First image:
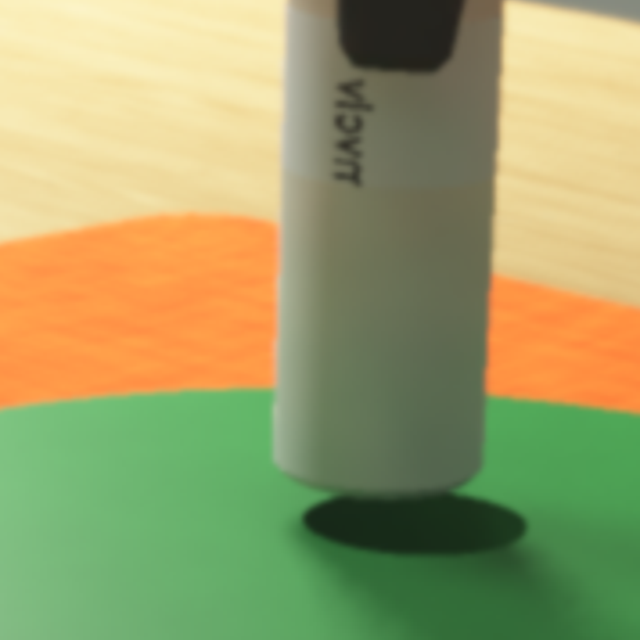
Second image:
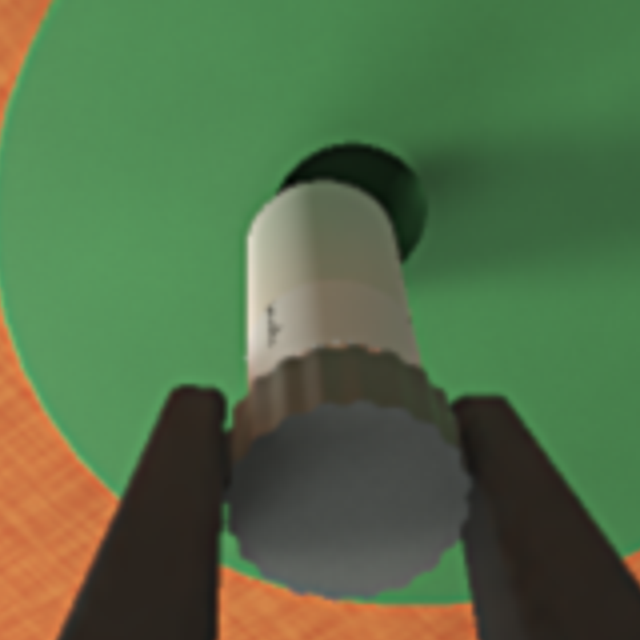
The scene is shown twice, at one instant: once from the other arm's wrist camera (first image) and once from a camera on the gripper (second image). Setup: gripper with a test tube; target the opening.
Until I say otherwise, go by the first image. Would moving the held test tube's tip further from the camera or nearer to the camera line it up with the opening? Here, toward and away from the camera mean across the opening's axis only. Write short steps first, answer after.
The first image: tip at [377, 470], opening at [415, 521]
The second image: tip at [320, 246], opening at [350, 214]
Let g be the gap along the axis, d the offset away from the first image's camera, and s the offset to the right in the first image
s ≈ -3.4 mm
In the first image it looks 4.3 mm out along the axis: 0.96 g + 0.29 d = 4.3
In the second image it looks -4.2 mm across the axis (right is positive): -0.95 d + 0.31 s = -4.2
Solving: g = 3.5 mm, d = 3.3 mm
Final answer: Nearer
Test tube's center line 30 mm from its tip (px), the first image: [390, 132]
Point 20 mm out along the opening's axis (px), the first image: [424, 297]
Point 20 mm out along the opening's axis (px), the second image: [360, 286]
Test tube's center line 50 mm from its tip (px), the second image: [344, 473]
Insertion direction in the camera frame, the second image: [0.04, -0.33, 0.94]
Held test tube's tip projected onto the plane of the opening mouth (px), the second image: [319, 234]
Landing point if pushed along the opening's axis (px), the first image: [376, 509]

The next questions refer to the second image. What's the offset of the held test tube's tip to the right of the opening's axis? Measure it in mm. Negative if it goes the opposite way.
-4.2

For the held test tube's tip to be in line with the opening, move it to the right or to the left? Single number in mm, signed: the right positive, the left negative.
4.2
